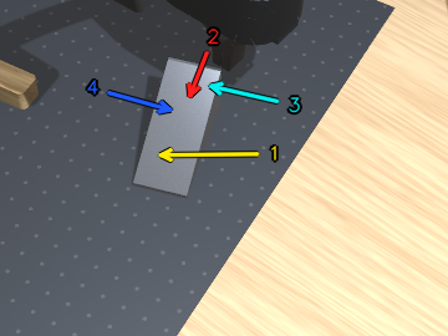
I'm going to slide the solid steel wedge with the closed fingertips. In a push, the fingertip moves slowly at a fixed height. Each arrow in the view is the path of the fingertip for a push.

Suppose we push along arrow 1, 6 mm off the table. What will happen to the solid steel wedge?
It slides, and turns clockwise by about 45° (seen from above).
